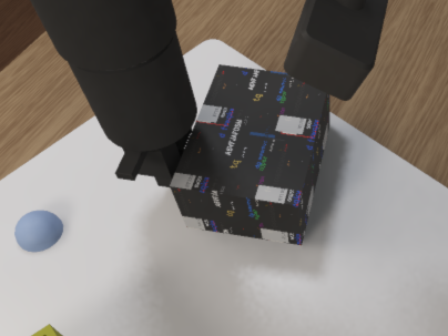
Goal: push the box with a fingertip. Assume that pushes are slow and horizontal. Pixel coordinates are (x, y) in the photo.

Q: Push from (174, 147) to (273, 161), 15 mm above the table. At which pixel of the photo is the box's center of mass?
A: (259, 152)

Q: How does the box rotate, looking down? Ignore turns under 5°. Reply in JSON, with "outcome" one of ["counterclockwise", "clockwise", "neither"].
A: {"outcome": "neither"}
